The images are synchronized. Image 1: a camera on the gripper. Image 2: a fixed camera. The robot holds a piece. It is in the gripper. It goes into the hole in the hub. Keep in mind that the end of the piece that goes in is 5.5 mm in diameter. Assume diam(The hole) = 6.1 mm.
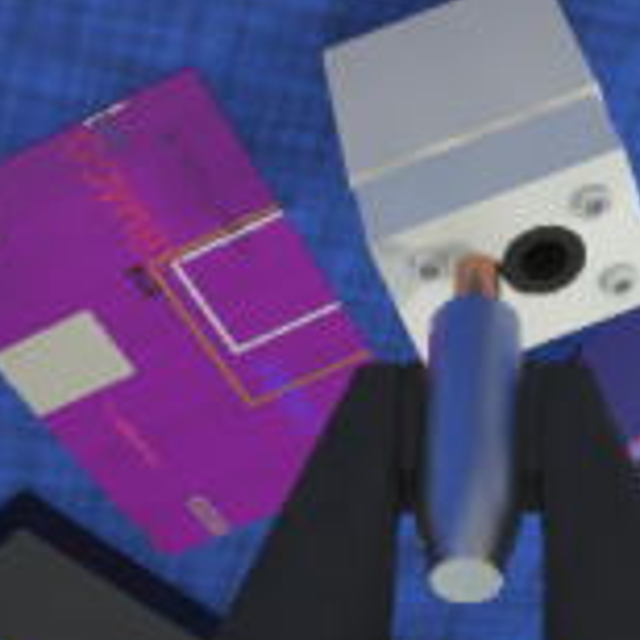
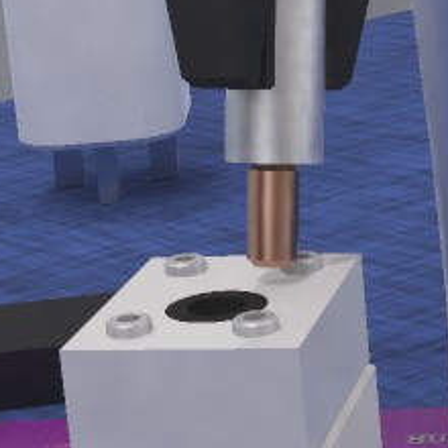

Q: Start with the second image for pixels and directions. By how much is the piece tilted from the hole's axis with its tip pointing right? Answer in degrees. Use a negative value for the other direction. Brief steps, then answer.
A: Tip at [272, 266]
20 mm back along its center line: [275, 76]
If it were straight, that would be at [255, 80]
The difference has a component of 20.7 px right
At about 9.6 px/mm, that's 20.7 / 9.6 = 2.2 mm
Its back end leans asin(2.2 / 20) = 6° that way, so its tip points left
Answer: -6
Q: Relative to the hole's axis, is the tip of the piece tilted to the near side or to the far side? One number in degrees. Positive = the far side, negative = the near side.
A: -11
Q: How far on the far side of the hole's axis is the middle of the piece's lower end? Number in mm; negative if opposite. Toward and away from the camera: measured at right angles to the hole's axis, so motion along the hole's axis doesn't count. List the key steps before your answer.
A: The second image: tip at [272, 266], hole at [216, 306]
The first image: tip at [478, 267], hole at [543, 260]
Let g be the gap along the axis, d the offset away from the second image's camera, and s the offset to the right in the second image
s ≈ 6.2 mm
In the second image it looks 3.6 mm out along the axis: 0.96 g + 0.29 d = 3.6
In the first image it looks -7.4 mm across the axis (right is positive): -0.96 d - 0.28 s = -7.4
Solving: g = 2.0 mm, d = 5.9 mm
Answer: 5.9
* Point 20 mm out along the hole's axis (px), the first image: [585, 371]
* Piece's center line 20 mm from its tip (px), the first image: [473, 385]
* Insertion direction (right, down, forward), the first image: [-0.25, -0.58, 0.77]
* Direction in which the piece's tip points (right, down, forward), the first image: [-0.03, -0.61, 0.80]
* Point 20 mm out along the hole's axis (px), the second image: [197, 116]
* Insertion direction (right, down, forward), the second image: [0.08, 0.97, 0.23]
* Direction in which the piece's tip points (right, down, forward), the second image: [-0.02, 1.00, 0.03]
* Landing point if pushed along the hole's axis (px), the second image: [274, 284]
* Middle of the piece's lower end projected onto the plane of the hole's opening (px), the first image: [475, 256]
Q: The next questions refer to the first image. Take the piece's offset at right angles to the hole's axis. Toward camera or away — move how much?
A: 4.0 mm away from the camera.
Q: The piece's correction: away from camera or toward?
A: Away from the camera.
